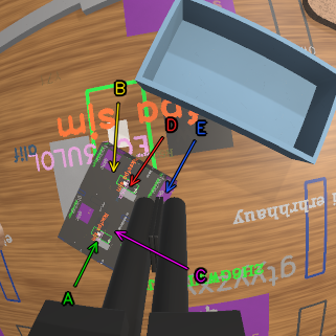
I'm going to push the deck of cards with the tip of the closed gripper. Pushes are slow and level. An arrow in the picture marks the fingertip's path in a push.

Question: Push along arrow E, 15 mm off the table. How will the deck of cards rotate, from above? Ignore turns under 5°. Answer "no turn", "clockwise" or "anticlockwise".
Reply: clockwise
